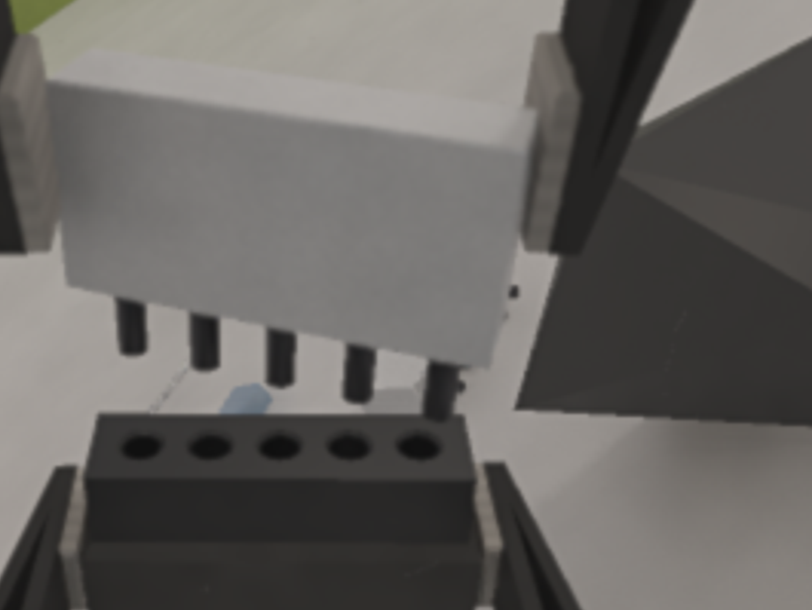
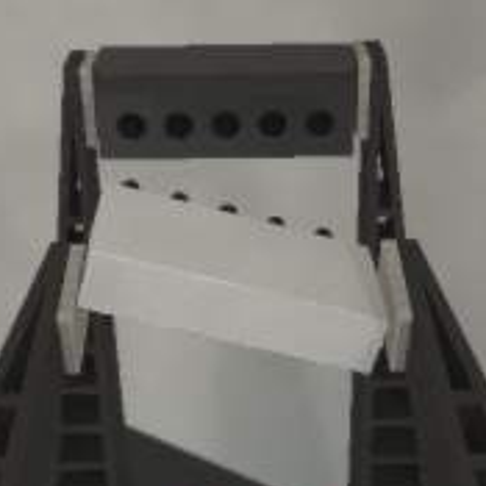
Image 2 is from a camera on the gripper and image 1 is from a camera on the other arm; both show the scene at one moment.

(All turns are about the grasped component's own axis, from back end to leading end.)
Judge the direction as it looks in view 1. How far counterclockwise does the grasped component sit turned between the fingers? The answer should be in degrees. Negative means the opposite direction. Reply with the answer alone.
-17

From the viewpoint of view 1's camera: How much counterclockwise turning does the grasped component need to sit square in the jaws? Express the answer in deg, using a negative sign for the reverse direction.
17

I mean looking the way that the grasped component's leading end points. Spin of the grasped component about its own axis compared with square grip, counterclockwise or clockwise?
clockwise

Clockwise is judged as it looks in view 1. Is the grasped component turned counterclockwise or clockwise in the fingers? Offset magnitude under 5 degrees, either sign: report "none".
clockwise
